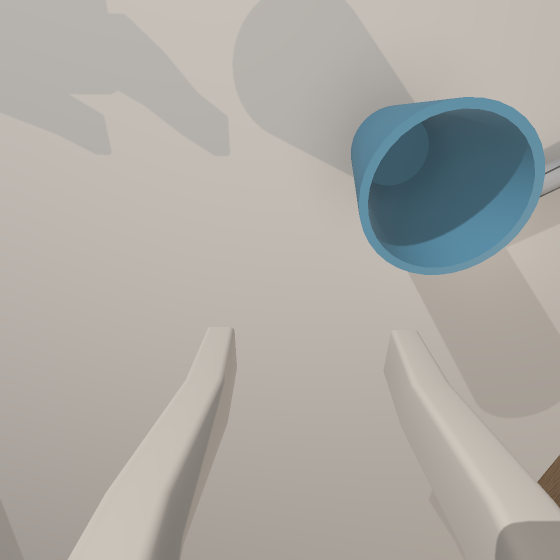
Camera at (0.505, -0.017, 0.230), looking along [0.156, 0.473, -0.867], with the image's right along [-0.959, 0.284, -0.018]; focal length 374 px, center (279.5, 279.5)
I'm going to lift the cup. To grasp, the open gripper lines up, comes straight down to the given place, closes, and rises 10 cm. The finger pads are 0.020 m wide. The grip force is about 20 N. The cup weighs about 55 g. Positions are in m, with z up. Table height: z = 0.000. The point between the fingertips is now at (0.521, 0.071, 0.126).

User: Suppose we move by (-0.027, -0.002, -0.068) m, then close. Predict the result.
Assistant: A finger hits the cup on the way in.

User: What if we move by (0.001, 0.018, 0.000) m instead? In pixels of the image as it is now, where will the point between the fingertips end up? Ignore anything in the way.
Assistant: (321, 387)

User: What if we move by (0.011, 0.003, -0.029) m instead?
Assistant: (283, 318)
